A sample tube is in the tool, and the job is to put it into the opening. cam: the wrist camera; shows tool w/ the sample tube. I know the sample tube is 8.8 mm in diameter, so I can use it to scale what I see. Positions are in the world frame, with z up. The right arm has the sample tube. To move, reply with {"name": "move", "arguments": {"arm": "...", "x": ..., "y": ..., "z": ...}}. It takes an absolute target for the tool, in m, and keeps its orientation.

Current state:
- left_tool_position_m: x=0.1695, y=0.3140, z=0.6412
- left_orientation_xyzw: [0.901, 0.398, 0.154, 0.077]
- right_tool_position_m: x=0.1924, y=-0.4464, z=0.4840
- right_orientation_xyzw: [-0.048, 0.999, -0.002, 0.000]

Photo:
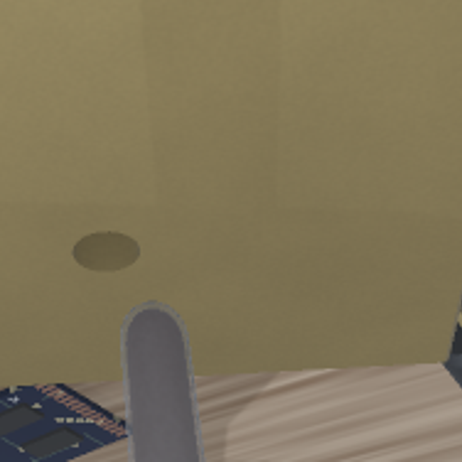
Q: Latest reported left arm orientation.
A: [0.901, 0.398, 0.154, 0.077]

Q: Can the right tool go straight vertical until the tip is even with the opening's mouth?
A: {"name": "move", "arguments": {"arm": "right", "x": 0.1924, "y": -0.4464, "z": 0.4755}}
